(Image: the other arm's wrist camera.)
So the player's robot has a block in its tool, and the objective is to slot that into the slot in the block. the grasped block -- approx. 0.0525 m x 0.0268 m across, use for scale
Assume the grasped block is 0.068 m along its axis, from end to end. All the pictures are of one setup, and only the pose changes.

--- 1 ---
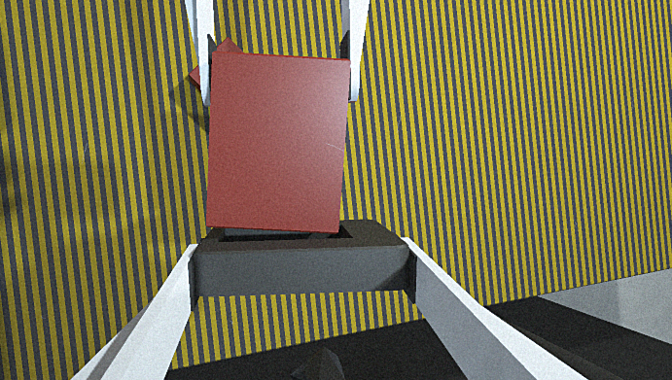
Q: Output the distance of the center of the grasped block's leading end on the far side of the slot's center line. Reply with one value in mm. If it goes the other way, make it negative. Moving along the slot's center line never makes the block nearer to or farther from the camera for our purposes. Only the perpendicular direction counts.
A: 2.0
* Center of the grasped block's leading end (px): (272, 223)

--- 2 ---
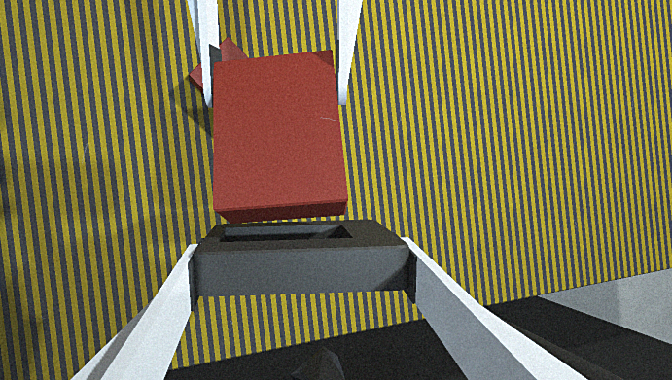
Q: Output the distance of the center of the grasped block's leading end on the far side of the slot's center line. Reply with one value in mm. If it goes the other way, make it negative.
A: -3.1
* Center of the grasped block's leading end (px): (283, 213)

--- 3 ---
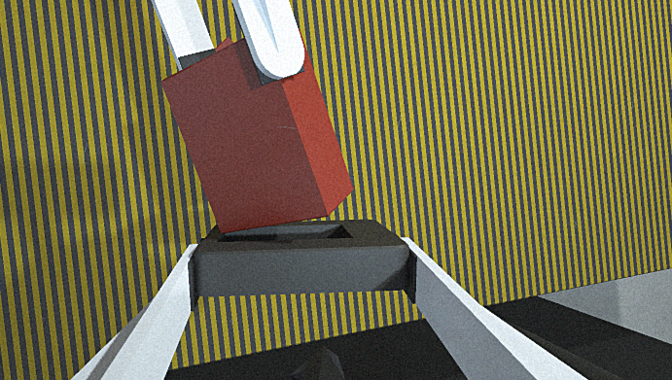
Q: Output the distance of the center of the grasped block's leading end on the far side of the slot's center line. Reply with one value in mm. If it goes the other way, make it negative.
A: -2.4
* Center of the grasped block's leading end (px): (286, 213)

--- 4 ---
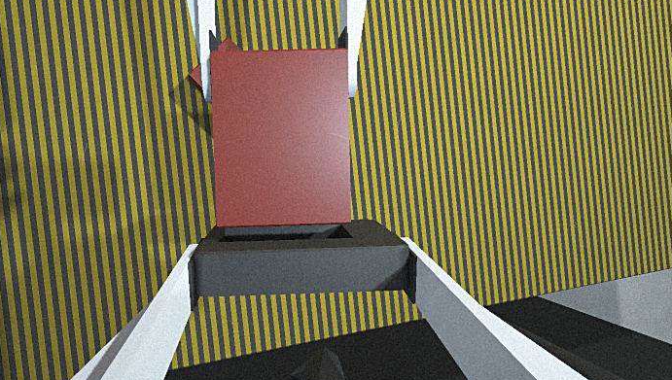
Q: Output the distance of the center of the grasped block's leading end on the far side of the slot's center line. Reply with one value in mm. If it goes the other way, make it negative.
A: 0.0
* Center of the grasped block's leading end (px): (283, 220)

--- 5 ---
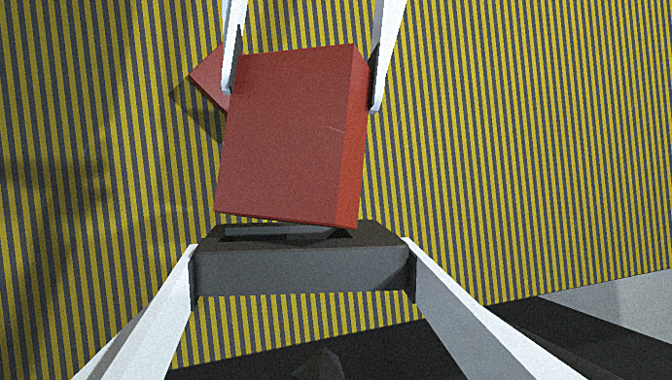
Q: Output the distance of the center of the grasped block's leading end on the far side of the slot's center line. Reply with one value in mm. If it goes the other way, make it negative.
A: -7.5
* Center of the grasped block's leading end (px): (284, 221)
